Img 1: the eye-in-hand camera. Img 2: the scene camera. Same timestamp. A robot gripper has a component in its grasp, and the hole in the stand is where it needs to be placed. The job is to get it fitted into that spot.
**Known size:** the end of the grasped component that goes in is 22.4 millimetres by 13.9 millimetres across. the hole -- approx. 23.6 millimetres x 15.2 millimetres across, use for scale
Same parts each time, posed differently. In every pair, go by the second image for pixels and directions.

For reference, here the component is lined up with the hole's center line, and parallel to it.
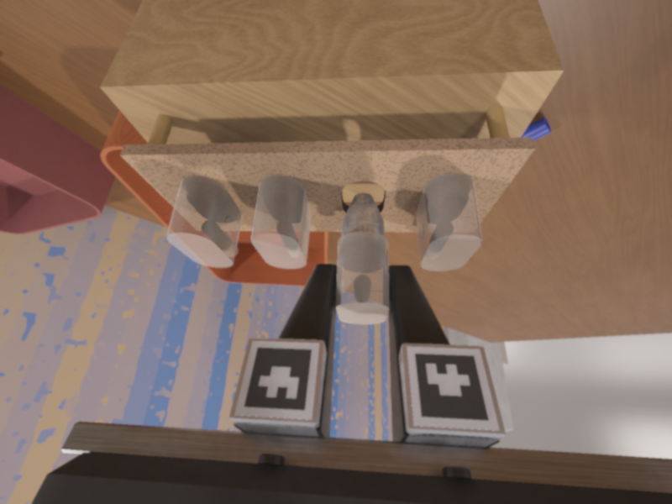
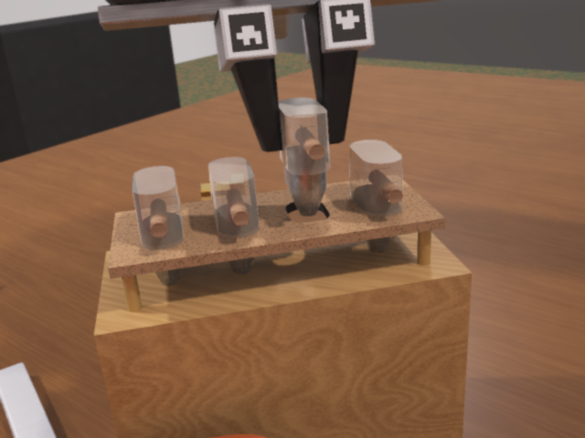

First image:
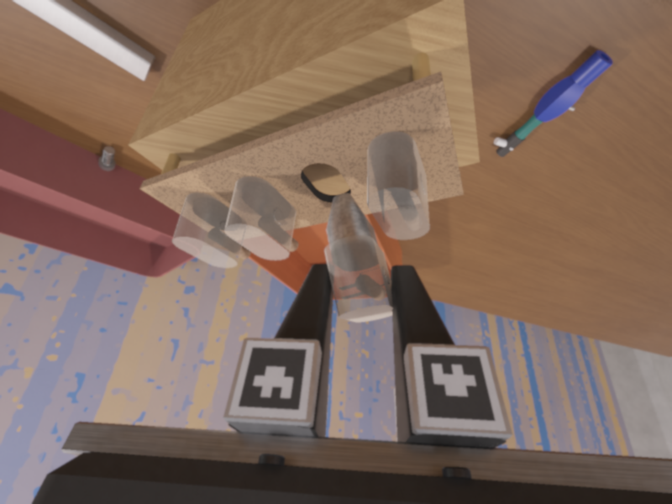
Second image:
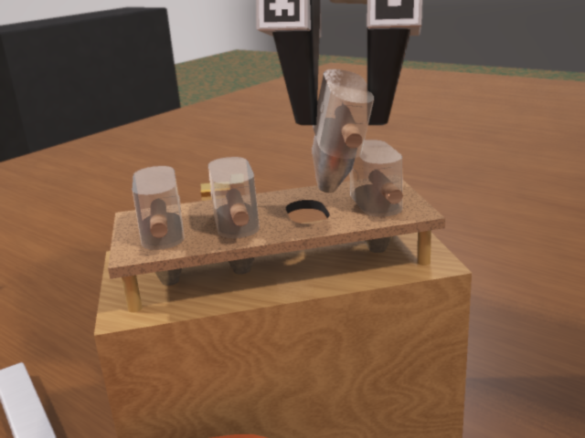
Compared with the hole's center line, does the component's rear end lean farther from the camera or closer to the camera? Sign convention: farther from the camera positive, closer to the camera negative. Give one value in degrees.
-9
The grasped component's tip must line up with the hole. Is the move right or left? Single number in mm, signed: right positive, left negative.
-7.7
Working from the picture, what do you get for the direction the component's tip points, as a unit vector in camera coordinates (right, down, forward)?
[-0.16, 0.83, 0.54]

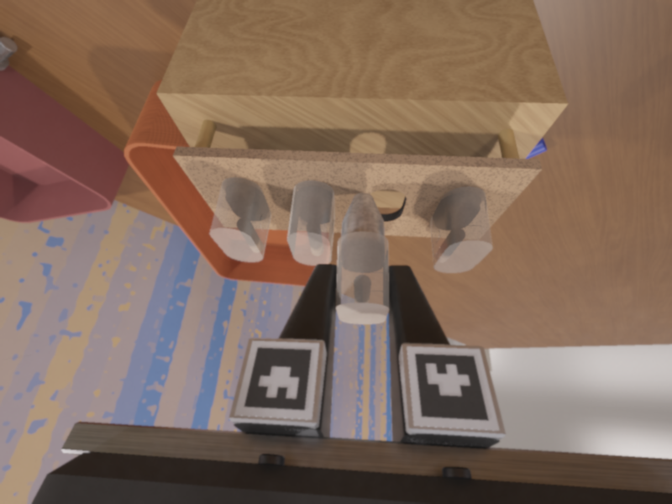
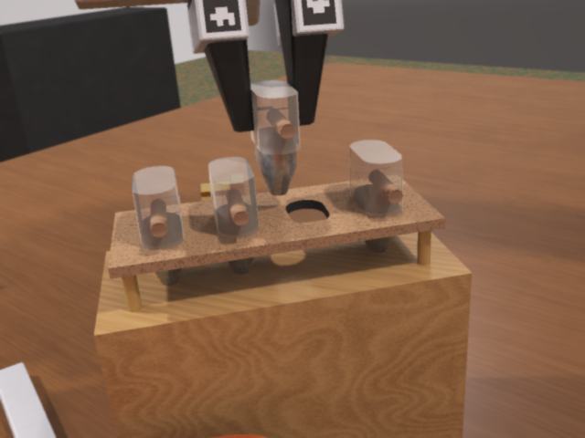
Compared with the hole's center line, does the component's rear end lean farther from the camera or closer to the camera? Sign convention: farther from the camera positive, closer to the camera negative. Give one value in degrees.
0
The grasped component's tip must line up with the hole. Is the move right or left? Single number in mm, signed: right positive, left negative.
10.9
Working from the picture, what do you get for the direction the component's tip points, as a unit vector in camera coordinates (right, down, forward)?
[0.04, 0.91, 0.41]

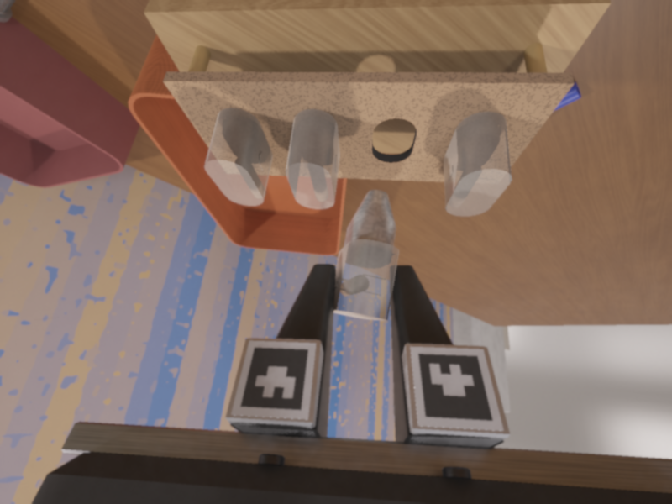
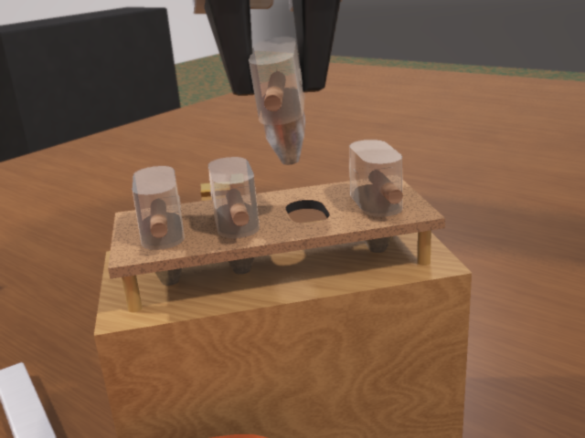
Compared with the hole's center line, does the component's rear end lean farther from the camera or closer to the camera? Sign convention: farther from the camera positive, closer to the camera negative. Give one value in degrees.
-7
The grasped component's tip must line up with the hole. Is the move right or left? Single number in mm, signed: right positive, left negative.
4.8
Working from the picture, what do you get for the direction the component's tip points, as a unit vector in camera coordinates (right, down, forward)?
[0.15, 0.85, 0.51]
